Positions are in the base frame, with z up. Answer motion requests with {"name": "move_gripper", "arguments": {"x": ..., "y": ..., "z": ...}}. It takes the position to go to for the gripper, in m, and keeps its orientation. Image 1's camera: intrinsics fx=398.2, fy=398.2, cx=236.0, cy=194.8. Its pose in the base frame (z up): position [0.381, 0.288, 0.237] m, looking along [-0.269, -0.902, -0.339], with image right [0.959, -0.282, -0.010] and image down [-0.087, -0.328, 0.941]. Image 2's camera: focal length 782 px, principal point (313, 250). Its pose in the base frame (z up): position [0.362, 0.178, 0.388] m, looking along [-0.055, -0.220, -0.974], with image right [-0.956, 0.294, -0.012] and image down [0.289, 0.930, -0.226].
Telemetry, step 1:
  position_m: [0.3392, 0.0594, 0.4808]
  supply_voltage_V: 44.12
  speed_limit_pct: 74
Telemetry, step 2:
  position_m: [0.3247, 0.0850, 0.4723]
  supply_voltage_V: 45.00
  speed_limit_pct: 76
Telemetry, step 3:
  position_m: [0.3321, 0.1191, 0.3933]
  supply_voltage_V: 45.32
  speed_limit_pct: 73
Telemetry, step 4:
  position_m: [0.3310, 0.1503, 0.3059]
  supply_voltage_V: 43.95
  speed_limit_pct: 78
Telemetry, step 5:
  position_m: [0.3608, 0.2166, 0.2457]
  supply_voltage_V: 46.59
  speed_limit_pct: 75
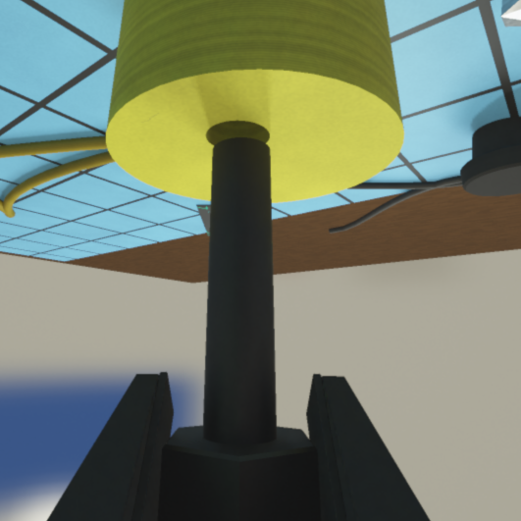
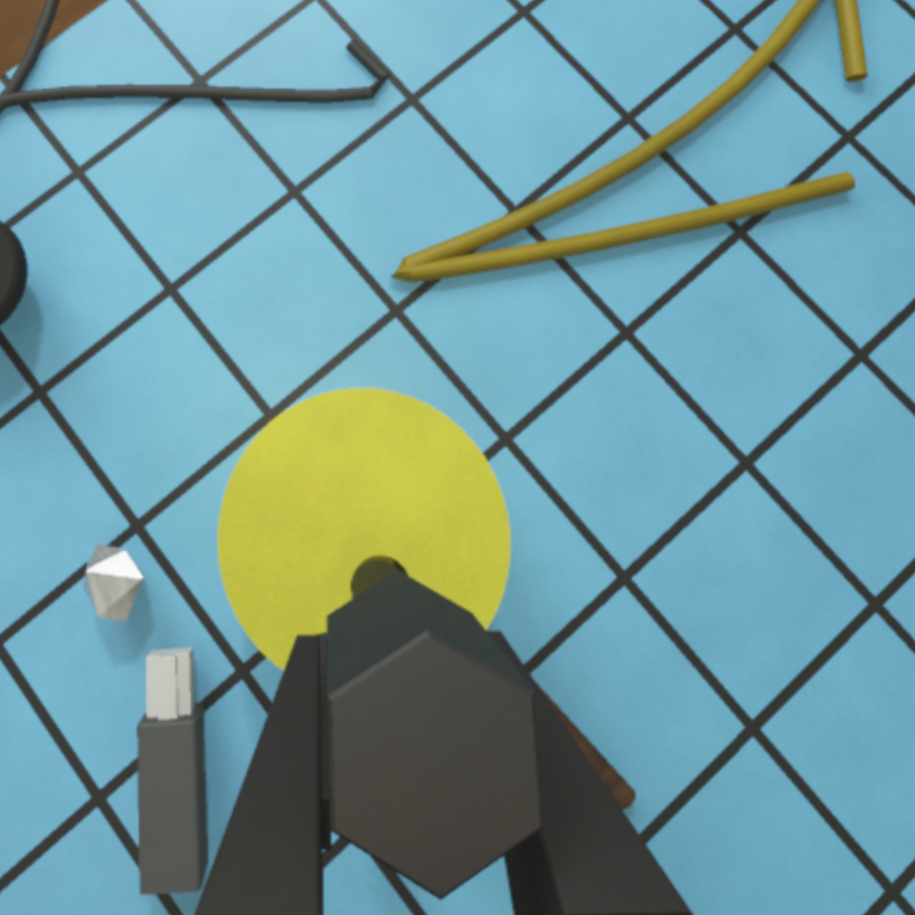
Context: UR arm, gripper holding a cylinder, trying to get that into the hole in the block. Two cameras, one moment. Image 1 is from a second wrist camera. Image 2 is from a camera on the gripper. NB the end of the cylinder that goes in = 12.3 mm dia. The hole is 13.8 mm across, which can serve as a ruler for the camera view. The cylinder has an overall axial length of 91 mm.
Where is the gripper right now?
[0.3608, 0.2166, 0.2457]

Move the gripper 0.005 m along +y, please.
{"name": "move_gripper", "arguments": {"x": 0.3608, "y": 0.2216, "z": 0.2457}}

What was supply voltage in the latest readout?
46.59 V

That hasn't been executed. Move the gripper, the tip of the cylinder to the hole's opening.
{"name": "move_gripper", "arguments": {"x": 0.3601, "y": 0.2170, "z": 0.2424}}

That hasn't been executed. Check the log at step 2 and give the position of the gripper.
[0.3247, 0.0850, 0.4723]
